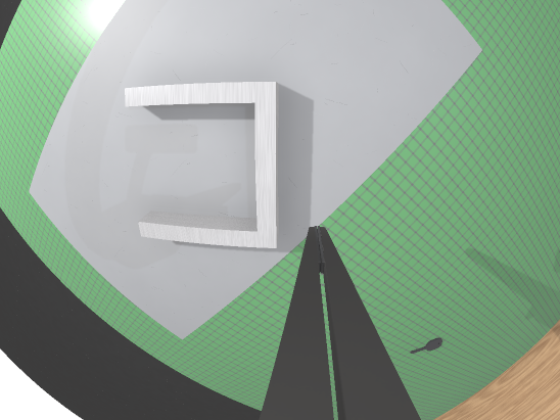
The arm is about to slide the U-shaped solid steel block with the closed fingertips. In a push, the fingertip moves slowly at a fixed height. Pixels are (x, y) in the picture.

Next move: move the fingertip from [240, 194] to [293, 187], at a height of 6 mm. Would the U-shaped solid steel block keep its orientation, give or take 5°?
No.
